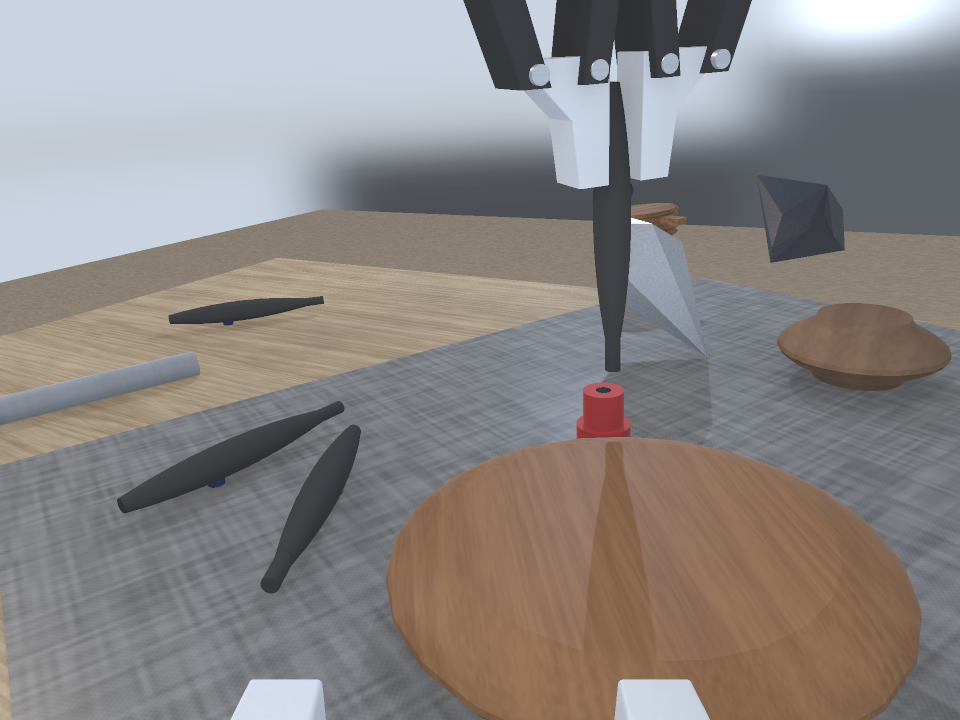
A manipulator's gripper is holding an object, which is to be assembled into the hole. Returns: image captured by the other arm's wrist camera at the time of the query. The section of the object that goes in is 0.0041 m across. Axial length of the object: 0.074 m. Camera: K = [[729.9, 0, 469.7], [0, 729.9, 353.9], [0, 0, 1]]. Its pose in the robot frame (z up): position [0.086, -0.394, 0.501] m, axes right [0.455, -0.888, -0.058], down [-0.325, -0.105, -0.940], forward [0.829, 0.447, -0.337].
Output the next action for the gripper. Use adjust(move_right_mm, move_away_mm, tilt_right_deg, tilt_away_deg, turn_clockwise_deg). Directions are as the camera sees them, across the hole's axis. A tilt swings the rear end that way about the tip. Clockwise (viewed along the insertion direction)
adjust(-2.5, 9.0, 1, -7, 0)
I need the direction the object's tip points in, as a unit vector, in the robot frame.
[-0.11, -0.05, -0.99]
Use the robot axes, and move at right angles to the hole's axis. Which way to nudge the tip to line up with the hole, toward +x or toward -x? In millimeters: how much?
7.9 mm +x
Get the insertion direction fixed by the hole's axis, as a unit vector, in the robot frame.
[0.00, 0.00, -1.00]
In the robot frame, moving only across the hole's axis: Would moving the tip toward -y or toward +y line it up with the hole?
+y
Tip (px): (612, 370)
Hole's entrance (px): (603, 390)
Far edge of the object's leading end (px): (612, 368)
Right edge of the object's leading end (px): (620, 370)
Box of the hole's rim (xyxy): [595, 387, 611, 393]
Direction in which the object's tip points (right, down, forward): [0.05, 0.97, 0.22]
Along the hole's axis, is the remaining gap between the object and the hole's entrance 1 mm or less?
No
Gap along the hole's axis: 9.6 mm
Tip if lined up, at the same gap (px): (603, 358)
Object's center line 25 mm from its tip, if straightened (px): (613, 280)
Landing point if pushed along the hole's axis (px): (612, 402)
